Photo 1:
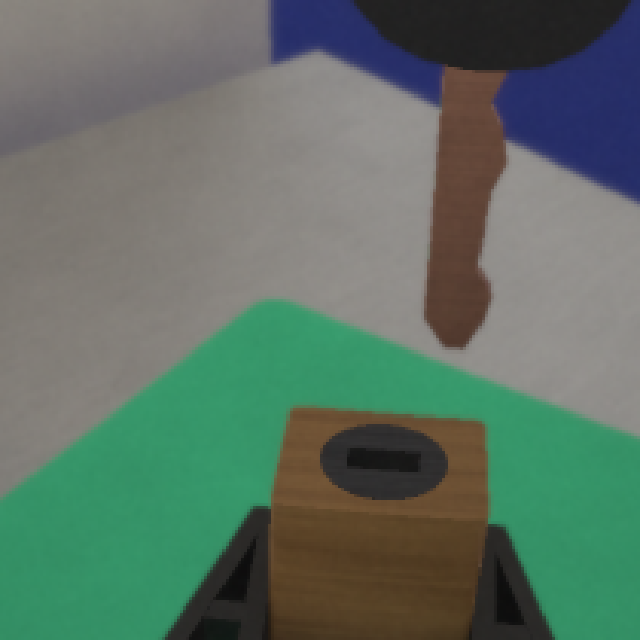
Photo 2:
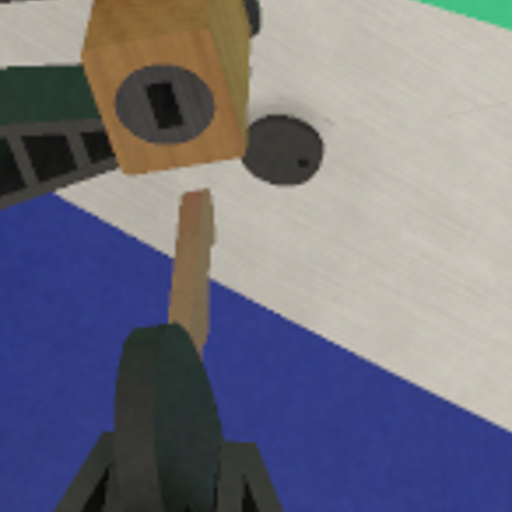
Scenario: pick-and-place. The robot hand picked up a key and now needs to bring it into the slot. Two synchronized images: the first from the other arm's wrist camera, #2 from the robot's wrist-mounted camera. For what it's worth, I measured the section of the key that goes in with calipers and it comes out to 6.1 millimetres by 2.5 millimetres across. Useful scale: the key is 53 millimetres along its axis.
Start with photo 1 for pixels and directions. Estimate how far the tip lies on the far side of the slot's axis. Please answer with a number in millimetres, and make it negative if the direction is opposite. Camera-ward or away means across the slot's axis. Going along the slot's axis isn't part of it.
4

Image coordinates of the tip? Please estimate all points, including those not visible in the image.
(453,342)

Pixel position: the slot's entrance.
(383,460)

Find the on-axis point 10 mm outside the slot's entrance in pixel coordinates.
(391,372)

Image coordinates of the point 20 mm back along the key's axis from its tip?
(474,139)

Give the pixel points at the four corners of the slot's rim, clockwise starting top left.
(349,447), (420,453), (419,473), (346,467)

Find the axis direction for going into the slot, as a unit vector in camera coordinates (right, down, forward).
[-0.04, 0.94, 0.33]

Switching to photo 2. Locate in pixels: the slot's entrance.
(164,105)

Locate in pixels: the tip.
(200,195)

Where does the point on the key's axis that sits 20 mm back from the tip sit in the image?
(189,318)

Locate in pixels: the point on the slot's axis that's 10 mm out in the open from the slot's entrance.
(158,156)

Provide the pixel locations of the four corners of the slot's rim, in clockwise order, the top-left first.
(144,85), (170,80), (184,125), (159,129)

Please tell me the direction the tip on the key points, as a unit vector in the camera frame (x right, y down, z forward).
[0.08, -0.47, 0.88]

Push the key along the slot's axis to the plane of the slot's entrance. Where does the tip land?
(205,135)

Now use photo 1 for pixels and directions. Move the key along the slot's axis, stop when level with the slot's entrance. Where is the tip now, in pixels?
(442,442)
